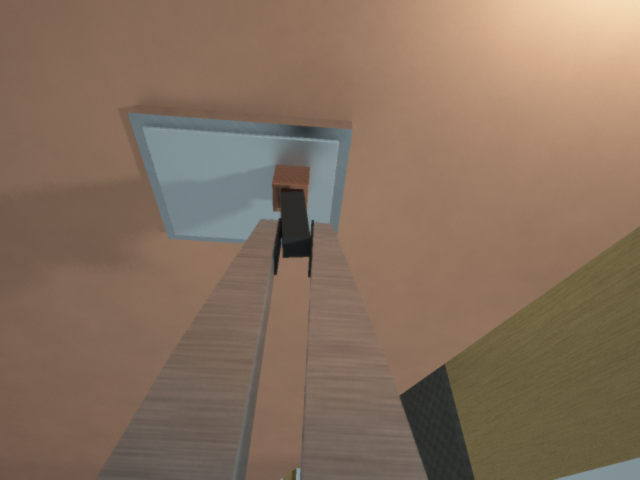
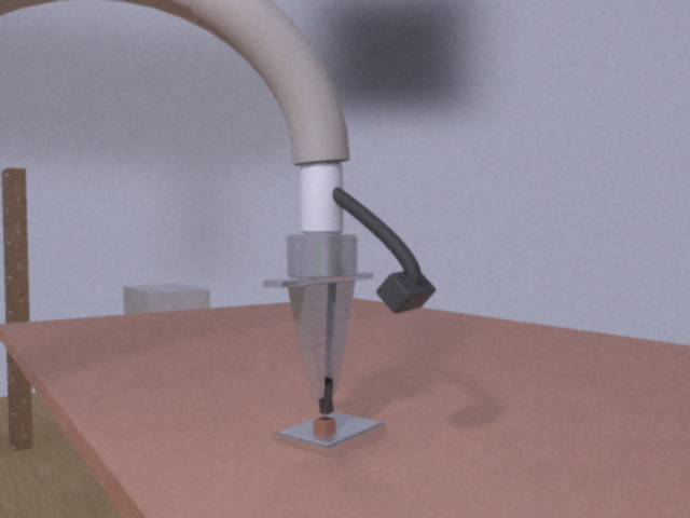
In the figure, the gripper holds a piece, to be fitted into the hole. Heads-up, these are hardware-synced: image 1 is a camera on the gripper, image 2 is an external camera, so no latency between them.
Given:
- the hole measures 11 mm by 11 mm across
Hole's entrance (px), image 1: (290, 199)
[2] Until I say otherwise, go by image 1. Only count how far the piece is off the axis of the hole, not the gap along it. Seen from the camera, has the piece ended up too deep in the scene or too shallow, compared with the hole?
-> Too shallow
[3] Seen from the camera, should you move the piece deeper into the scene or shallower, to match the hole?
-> Deeper
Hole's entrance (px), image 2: (324, 418)
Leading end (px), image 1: (291, 201)
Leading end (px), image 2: (326, 412)
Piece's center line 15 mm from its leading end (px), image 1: (294, 225)
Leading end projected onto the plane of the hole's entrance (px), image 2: (326, 419)
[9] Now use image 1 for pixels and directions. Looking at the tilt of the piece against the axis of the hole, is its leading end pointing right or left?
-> Left
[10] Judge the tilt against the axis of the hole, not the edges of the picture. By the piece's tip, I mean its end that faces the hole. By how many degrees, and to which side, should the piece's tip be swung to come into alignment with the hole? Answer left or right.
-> 8 degrees, right
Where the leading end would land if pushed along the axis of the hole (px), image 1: (293, 191)
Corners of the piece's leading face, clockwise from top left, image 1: (280, 191), (304, 191), (303, 210), (280, 210)
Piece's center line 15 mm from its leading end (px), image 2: (325, 397)
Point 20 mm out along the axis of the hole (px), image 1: (285, 229)
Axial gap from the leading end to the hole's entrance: 7 mm
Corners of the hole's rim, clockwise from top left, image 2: (316, 418), (323, 416), (332, 418), (325, 421)
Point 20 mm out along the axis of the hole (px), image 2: (324, 398)
